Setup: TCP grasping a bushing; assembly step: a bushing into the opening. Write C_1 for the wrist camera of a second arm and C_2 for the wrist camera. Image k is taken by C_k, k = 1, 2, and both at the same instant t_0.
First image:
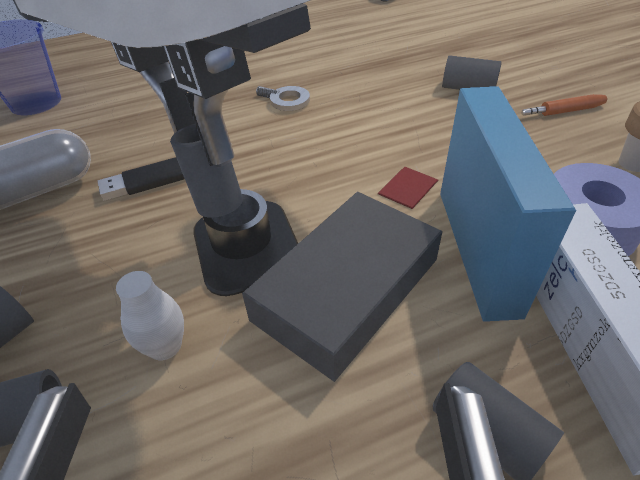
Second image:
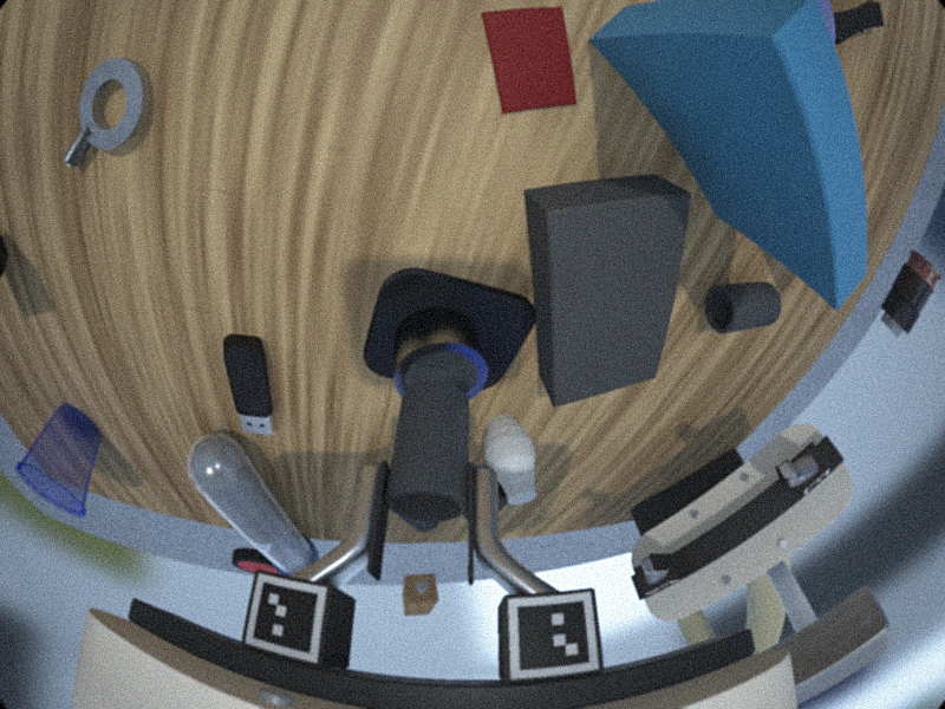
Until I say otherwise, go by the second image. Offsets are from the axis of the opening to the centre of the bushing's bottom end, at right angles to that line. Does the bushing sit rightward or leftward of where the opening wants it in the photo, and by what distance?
Leftward, 2.6 mm

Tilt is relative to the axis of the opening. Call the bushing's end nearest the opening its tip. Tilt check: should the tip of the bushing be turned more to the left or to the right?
left

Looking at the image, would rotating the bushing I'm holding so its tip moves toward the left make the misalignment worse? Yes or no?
No

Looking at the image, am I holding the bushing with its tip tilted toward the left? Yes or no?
No

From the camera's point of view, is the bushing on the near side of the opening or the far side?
The far side.
